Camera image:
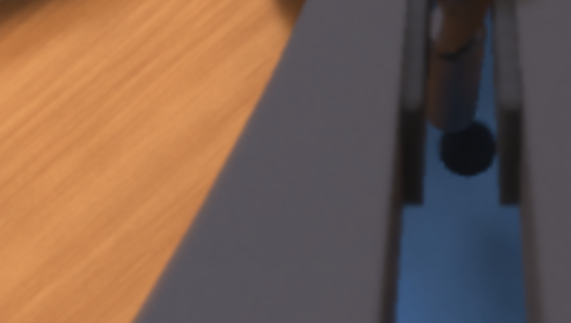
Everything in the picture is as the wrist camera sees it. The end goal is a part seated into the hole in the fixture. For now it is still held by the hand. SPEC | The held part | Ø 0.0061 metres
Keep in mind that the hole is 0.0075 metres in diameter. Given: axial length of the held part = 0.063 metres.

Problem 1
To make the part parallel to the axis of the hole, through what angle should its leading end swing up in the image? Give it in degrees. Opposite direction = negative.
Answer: +1
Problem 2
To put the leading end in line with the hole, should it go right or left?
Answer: Right
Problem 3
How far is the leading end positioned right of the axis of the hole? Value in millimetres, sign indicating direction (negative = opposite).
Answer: -2.1
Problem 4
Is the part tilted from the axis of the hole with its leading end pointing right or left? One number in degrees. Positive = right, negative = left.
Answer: -1
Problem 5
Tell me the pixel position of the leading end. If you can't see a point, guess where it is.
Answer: (450, 108)
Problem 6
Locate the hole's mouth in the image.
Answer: (467, 147)
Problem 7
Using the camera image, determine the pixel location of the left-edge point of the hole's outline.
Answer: (438, 147)
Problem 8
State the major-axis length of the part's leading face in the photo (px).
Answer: 41 px
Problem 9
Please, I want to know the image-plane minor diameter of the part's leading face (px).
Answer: 40 px
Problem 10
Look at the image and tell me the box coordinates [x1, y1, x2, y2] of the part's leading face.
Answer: [430, 88, 471, 128]
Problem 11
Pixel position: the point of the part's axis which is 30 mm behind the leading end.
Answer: (456, 24)
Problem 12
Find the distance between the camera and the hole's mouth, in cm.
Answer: 17.5 cm
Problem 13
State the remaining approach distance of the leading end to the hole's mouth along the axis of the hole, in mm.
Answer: Hard to tell when looking along the axis: about 12 to 30 mm. A look from the side would help.
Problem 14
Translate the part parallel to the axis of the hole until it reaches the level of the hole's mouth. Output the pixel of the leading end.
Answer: (451, 145)
